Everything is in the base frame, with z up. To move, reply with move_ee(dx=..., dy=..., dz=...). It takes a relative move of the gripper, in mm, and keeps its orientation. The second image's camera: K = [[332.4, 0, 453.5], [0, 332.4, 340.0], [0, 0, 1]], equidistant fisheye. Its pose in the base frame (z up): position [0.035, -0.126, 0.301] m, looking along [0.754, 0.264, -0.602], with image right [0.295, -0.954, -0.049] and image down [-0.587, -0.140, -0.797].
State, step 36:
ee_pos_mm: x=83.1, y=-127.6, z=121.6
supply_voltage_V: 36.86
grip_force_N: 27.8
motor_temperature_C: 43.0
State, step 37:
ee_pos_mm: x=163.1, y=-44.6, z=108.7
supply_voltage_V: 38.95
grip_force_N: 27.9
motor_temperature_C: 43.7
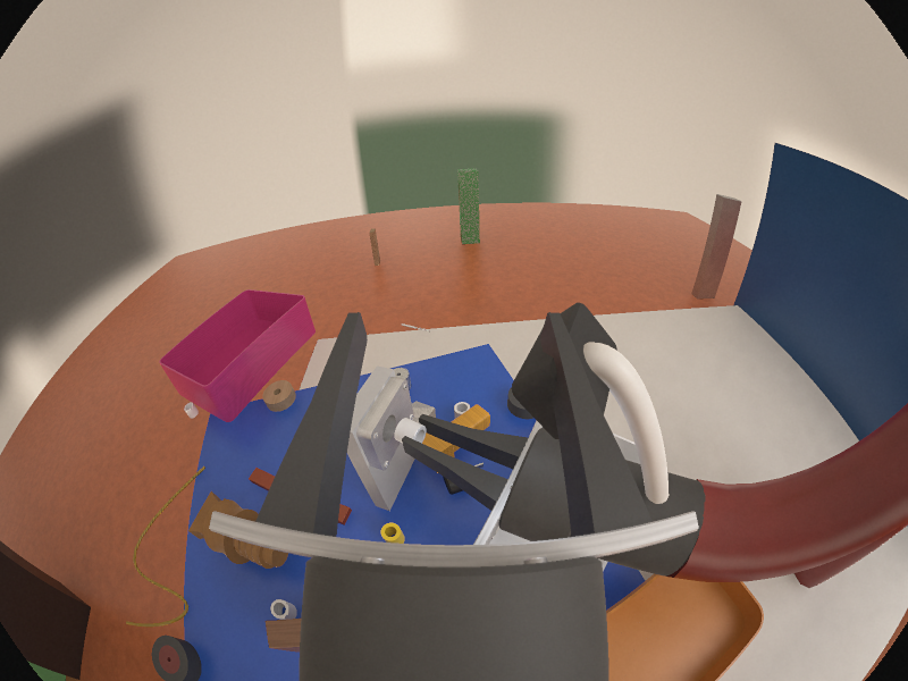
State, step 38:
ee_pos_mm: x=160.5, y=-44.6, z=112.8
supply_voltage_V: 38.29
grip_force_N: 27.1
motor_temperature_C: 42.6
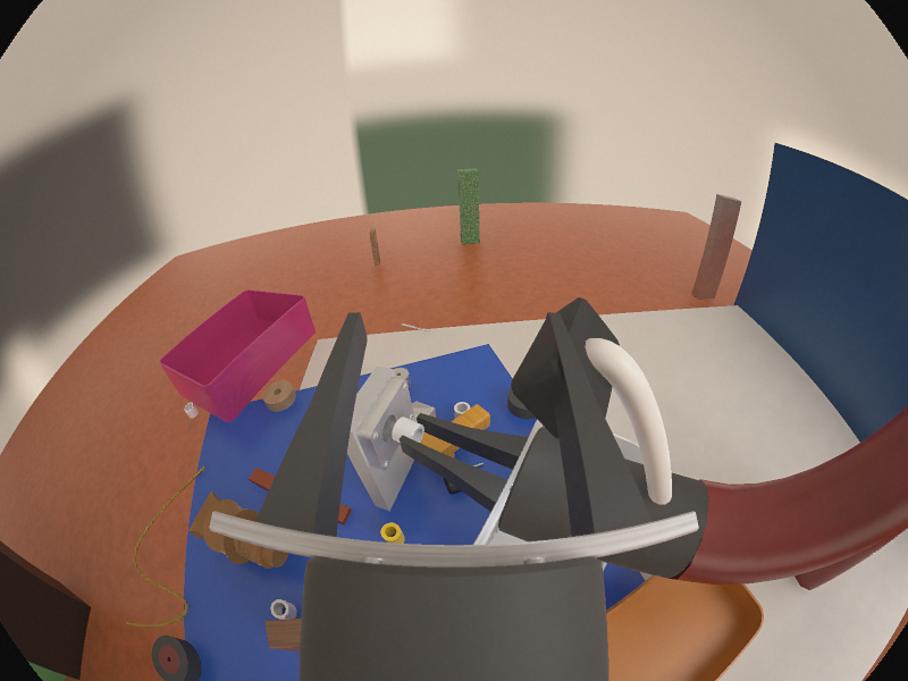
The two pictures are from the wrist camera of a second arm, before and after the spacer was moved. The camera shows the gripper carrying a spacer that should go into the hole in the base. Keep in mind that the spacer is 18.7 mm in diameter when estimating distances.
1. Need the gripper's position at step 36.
x=83.1, y=-127.6, z=121.6
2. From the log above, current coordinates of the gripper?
x=160.5, y=-44.6, z=112.8
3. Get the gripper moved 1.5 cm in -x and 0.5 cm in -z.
move_ee(dx=-15.0, dy=0.0, dz=-5.0)
